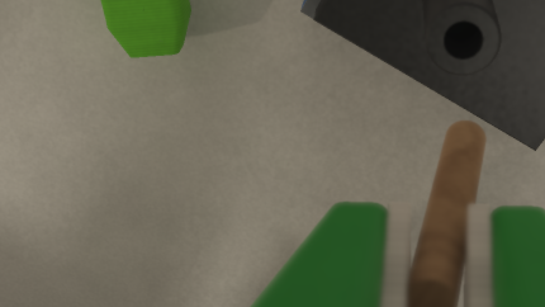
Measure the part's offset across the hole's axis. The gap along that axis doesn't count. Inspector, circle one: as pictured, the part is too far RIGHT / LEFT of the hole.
Left
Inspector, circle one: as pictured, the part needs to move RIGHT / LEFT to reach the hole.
Right
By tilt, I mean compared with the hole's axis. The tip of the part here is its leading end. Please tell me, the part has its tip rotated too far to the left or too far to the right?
Too far to the right.
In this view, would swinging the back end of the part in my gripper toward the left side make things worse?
Yes
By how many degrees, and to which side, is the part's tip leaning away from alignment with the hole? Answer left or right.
8.9 degrees, right
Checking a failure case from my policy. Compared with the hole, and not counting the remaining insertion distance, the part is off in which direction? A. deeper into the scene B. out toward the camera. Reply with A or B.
A
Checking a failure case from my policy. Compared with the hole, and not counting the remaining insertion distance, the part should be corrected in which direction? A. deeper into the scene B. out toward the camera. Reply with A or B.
B
